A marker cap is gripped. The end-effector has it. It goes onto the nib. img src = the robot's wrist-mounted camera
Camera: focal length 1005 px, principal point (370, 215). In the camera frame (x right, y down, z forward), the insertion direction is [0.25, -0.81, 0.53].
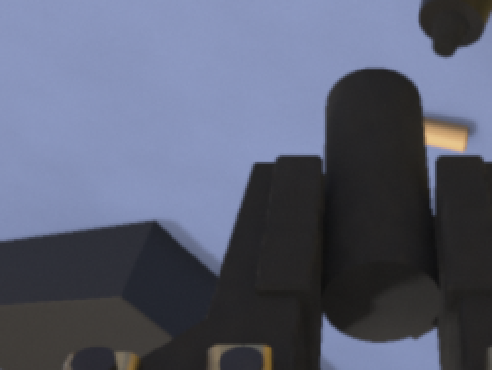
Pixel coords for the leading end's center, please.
(374, 106)

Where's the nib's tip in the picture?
(443, 49)

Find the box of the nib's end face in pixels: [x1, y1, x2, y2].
[432, 41, 455, 57]

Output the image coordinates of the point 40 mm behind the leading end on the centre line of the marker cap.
(380, 289)

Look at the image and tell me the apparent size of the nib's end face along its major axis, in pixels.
23 px

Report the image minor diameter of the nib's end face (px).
16 px

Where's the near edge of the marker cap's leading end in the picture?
(382, 66)

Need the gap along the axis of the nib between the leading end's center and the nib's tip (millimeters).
4.5 mm

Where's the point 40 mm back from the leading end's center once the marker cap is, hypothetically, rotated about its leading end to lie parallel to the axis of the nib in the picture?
(303, 323)

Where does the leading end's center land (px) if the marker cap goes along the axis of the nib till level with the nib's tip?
(381, 85)

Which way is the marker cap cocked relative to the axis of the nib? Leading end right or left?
Left

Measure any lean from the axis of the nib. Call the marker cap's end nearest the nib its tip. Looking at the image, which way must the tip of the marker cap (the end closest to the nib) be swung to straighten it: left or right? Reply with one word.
right

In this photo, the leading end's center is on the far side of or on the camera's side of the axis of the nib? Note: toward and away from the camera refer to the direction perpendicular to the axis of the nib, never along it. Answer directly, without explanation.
Far side

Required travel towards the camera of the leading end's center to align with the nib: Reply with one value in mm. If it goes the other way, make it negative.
12.7

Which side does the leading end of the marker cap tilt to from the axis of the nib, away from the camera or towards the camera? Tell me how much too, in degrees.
Away, 17 deg

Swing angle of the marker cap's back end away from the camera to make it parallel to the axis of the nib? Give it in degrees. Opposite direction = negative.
17
